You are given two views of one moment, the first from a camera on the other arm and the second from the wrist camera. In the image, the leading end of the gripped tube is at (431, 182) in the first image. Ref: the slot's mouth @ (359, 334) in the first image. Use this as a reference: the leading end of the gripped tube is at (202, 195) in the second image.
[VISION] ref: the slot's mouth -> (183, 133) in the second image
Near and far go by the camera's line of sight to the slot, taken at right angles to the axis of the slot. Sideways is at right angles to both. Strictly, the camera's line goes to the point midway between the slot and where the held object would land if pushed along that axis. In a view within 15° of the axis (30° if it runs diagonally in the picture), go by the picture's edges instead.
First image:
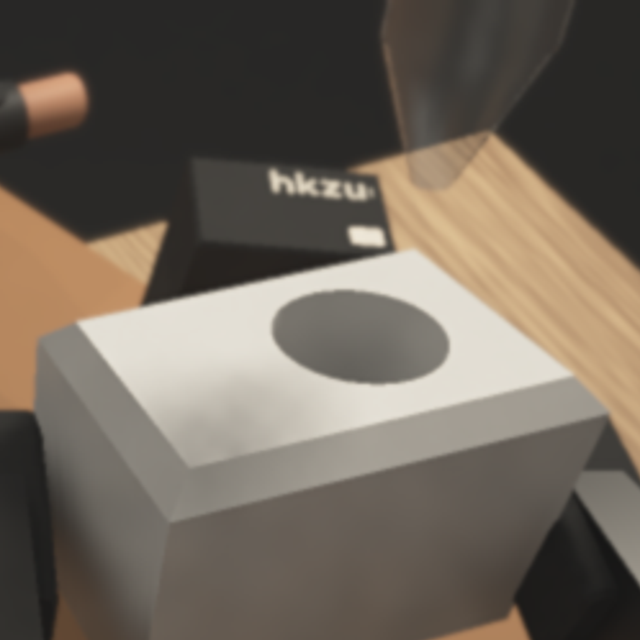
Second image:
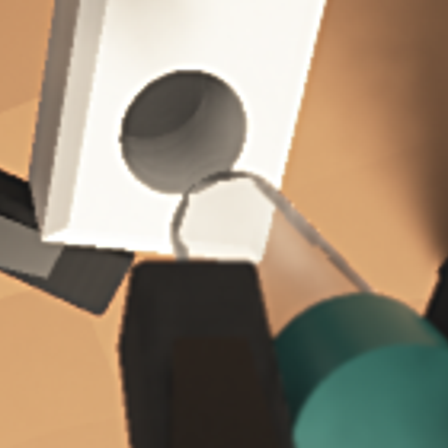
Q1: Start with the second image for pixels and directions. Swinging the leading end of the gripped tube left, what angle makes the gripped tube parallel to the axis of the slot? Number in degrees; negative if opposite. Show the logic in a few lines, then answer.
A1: Leading end at (202, 195)
50 mm back along its center line: (381, 422)
If it were straight, that would be at (337, 422)
The difference has a component of 37.2 px right
At about 15.73 px/mm, that's 37.2 / 15.73 = 2.4 mm
Its back end leans asin(2.4 / 50) = 3° that way, so its leading end points left
Answer: -3

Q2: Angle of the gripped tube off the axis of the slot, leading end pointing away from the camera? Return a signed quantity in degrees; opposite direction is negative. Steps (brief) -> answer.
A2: If it were straight, the gripped tube would be seen about 21° from end-on
It's seen about 23° from end-on
Its back end leans 23 - 21 = 2° away from the camera, so its leading end points toward the camera
Answer: -2

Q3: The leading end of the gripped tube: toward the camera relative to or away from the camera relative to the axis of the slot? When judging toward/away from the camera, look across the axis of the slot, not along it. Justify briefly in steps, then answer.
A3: The second image: leading end at (202, 195), slot at (183, 133)
The first image: leading end at (431, 182), slot at (359, 334)
Let g be the gap along the axis, d the offset away from the second image's camera, and s the offset to the right in the second image
s ≈ -1.5 mm
In the second image it looks 6.0 mm out along the axis: 0.31 g + 0.95 d + 0.01 s = 6.0
In the first image it looks 11.0 mm out along the axis: 0.85 g + 0.52 d + 0.08 s = 11.0
Solving: g = 11.5 mm, d = 2.6 mm
Answer: away
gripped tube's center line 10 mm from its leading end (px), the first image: (470, 31)
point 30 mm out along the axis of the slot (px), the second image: (242, 226)
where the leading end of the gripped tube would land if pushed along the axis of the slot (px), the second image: (183, 162)
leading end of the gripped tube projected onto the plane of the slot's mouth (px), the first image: (388, 323)
